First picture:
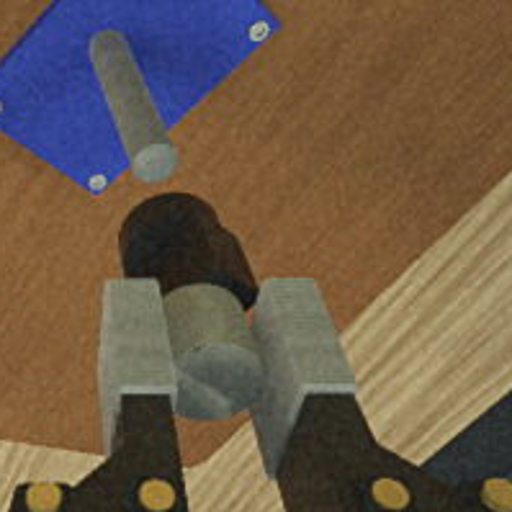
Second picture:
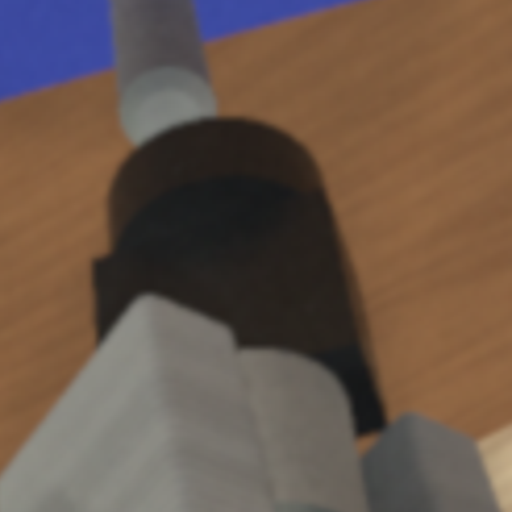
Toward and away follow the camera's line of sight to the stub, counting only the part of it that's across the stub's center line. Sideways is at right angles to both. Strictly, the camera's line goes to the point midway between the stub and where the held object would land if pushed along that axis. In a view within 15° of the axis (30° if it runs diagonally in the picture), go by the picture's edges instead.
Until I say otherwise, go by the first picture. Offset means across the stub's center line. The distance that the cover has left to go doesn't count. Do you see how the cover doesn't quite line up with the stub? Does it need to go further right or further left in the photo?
It needs to go further right.
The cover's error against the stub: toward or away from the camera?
Away
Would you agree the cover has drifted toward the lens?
No
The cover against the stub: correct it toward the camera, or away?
toward the camera
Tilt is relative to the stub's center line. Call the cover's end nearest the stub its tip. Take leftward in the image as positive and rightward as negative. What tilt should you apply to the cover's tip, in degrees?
2°
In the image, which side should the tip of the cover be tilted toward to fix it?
Left
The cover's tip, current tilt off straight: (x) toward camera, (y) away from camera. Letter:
y
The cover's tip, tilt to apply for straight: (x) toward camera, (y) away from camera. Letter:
x
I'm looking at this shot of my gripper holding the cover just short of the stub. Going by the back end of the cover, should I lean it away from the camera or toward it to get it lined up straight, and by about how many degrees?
Away from the camera, 11°
